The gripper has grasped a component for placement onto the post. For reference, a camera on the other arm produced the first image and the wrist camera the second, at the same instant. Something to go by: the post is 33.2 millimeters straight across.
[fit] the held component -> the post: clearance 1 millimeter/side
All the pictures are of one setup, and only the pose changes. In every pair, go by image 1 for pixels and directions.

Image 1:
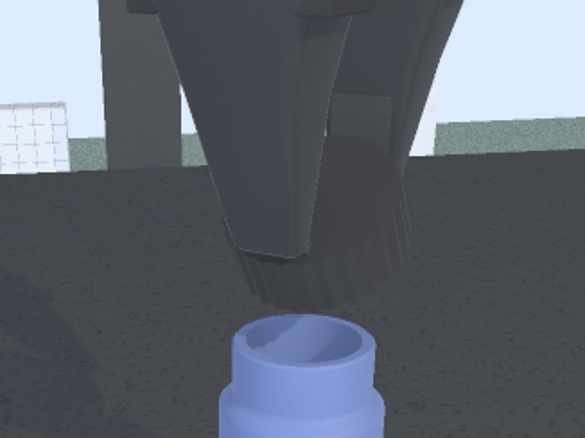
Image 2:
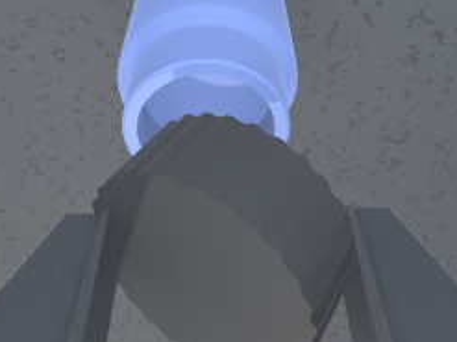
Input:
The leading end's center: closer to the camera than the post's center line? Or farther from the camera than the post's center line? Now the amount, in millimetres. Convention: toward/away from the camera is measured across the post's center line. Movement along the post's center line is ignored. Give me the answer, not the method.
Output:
farther, 5.9 mm
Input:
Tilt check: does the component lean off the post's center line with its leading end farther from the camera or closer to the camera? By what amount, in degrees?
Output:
farther, 29°
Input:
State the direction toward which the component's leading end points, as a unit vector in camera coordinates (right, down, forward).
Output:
[0.32, 0.57, 0.76]

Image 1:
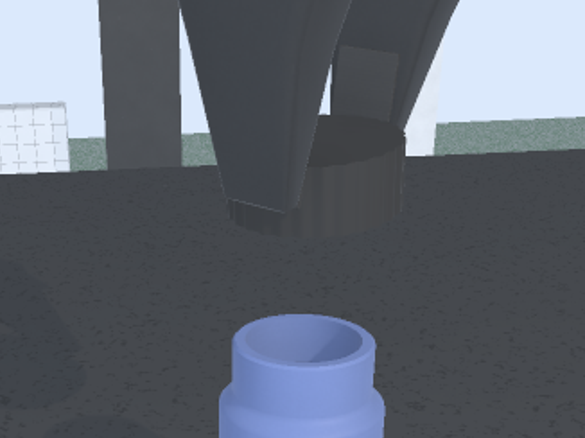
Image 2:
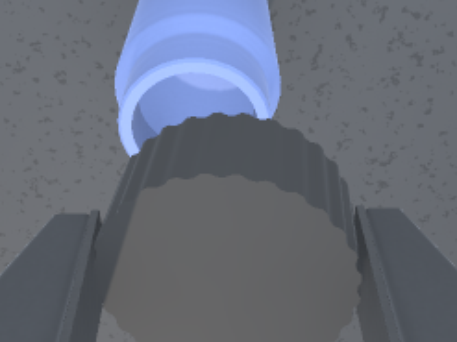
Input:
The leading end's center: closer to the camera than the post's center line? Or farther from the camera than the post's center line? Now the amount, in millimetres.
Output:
farther, 8.2 mm
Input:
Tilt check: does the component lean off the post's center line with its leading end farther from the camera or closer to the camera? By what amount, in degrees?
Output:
farther, 5°
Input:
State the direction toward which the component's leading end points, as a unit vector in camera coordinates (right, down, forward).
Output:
[0.09, 0.85, 0.51]

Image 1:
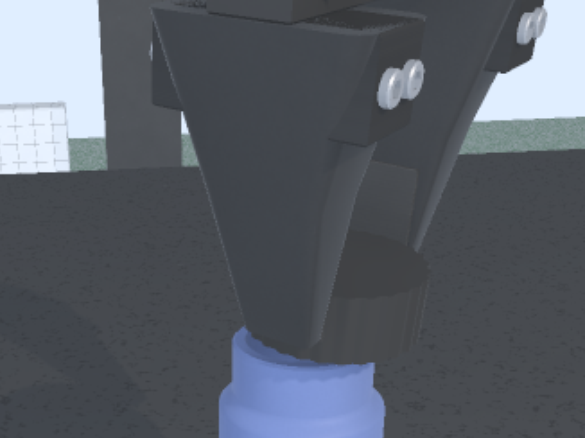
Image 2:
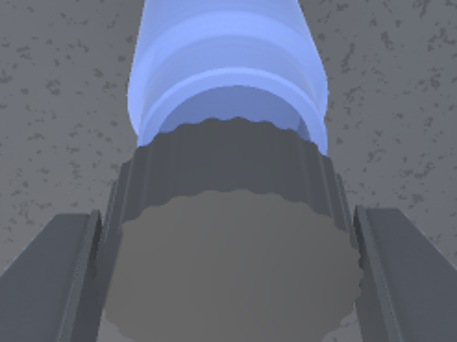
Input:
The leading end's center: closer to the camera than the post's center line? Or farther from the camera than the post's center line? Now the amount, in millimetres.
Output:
closer, 4.2 mm
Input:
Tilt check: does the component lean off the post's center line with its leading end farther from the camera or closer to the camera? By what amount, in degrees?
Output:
farther, 4°
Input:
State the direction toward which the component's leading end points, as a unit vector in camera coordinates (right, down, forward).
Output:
[-0.02, 0.86, 0.51]

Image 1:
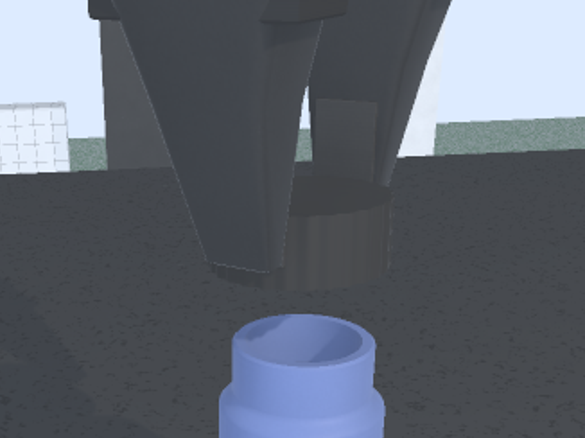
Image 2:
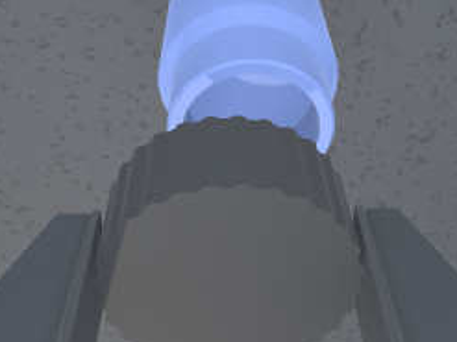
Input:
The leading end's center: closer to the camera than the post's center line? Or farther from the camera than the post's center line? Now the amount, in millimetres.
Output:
closer, 4.6 mm
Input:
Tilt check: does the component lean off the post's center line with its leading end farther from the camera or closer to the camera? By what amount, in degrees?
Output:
closer, 2°
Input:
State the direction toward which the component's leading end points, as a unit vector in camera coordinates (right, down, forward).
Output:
[0.04, 0.91, 0.41]

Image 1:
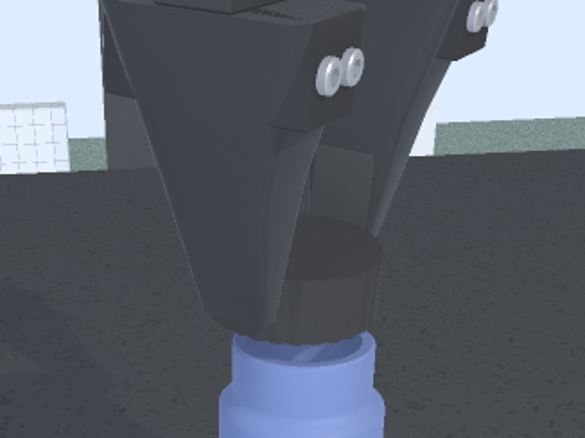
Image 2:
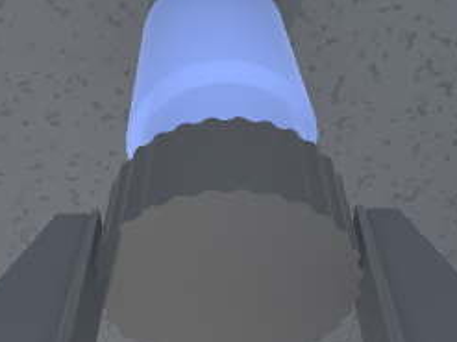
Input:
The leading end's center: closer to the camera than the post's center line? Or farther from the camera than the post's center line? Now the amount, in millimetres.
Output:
farther, 1.5 mm
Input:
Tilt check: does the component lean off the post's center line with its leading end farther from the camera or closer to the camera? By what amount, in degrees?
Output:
farther, 5°
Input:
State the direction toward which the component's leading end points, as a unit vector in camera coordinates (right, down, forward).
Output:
[-0.02, 0.85, 0.52]
